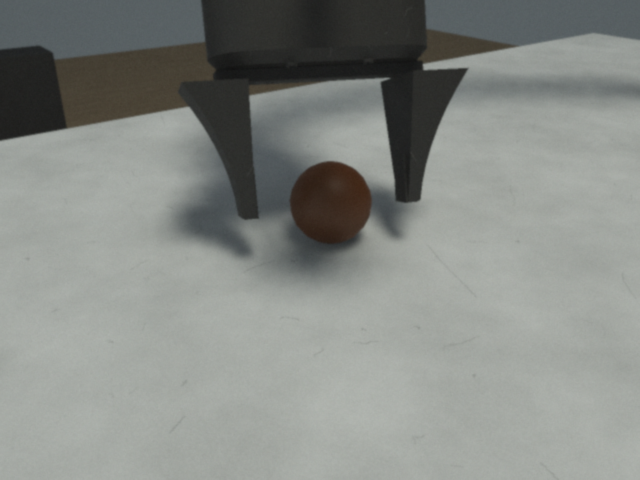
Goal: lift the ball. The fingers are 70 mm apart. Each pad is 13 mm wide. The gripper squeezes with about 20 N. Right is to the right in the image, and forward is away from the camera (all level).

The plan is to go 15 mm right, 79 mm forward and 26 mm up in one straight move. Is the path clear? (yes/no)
yes
